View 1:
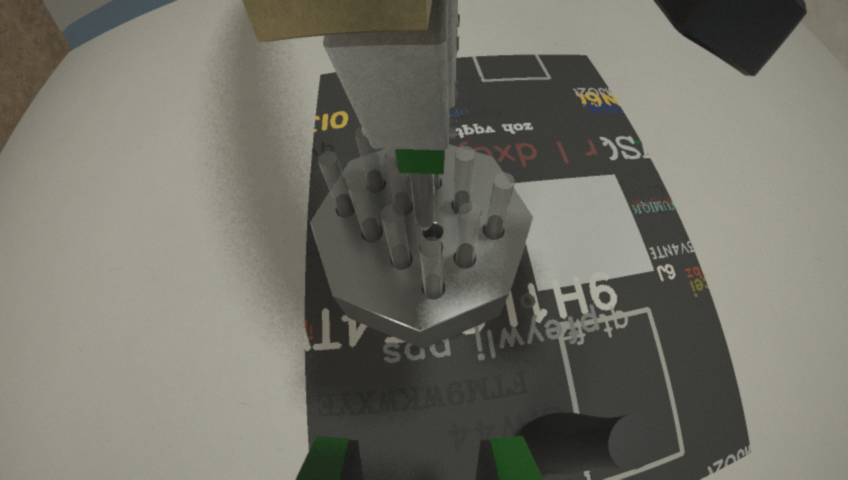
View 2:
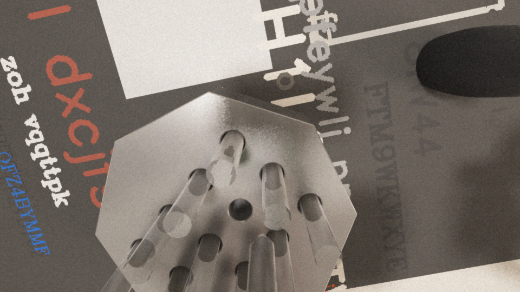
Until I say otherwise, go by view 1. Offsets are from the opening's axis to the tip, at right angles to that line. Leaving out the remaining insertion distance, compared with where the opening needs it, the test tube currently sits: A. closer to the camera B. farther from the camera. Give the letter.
A

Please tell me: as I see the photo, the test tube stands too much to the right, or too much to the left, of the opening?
Too much to the left

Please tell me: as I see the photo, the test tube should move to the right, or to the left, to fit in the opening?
To the right
